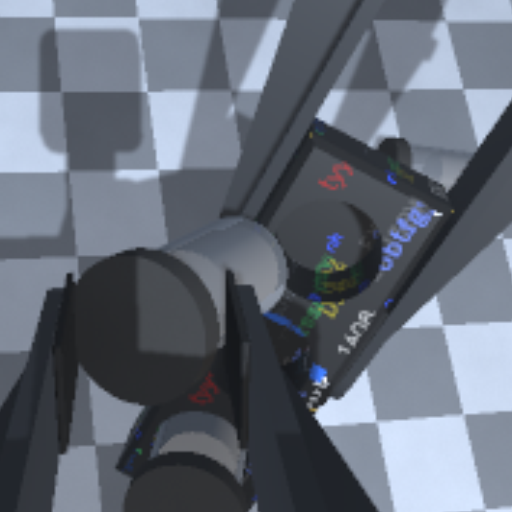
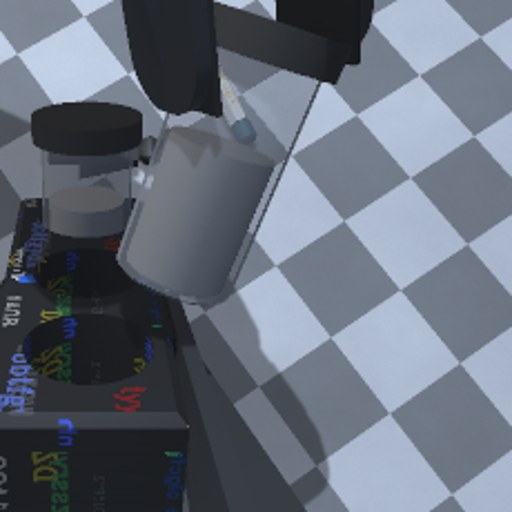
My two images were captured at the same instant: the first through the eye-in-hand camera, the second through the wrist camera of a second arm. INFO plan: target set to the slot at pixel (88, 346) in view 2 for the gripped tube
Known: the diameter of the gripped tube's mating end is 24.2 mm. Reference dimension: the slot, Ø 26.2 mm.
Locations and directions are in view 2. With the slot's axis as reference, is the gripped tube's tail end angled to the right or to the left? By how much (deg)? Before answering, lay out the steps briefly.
Tip at [171, 278]
50 mm back along its center line: [268, 29]
If it were straight, that would be at [189, 18]
The difference has a component of 83.4 px to the right
At about 5.83 px/mm, that's 83.4 / 5.83 = 14.3 mm
Its tail end leans asin(14.3 / 50) = 17° that way, so its tip points to the left
Answer: 17° right
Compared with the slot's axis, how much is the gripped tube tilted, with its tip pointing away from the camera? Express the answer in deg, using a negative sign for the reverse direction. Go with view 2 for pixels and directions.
-5
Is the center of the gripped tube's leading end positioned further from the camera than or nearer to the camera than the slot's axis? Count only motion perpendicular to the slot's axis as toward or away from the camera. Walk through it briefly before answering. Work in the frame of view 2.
View 2: tip at [171, 278], slot at [88, 346]
View 1: tip at [238, 266], slot at [326, 252]
Let g be the gap along the axis, d the offset away from view 2's camera, and s the offset to the right in view 2
s ≈ 16.2 mm
In view 2 it looks 13.8 mm out along the axis: 0.84 g + 0.54 d - 0.04 s = 13.8
In view 1 it looks 3.6 mm out along the axis: 0.32 g + 0.79 d - 0.53 s = 3.6
Solving: g = 9.8 mm, d = 11.4 mm
Answer: Further
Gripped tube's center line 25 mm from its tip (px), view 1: [193, 294]
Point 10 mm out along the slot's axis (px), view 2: [88, 302]
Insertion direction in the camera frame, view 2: [0.00, 0.88, 0.48]
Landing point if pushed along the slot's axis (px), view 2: [168, 319]
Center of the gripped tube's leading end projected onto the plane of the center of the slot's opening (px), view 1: [242, 253]
